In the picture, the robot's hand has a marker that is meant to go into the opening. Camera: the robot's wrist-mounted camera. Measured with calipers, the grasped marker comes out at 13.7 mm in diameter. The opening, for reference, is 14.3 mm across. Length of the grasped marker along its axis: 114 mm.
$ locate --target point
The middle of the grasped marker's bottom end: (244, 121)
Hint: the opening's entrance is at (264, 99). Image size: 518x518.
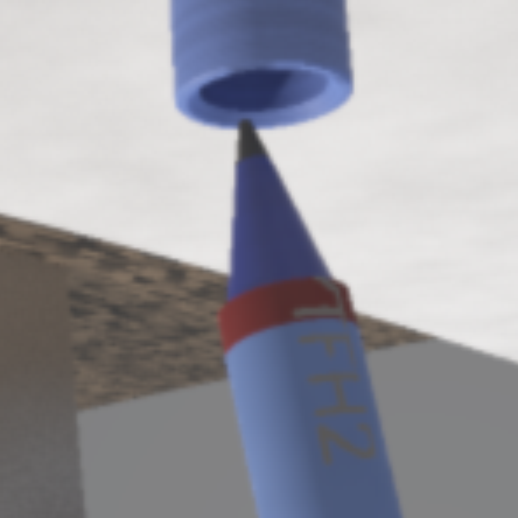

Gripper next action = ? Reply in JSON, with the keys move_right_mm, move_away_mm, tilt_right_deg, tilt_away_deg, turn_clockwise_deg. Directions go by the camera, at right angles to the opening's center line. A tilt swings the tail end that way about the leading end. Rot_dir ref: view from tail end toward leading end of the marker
{"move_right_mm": 2.3, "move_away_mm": 3.3, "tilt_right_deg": -7, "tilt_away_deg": 7, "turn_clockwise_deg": 0}
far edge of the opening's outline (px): (265, 122)
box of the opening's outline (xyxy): [199, 73, 329, 122]
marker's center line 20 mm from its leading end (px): (280, 289)
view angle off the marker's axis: 62°
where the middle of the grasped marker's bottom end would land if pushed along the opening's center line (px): (242, 89)
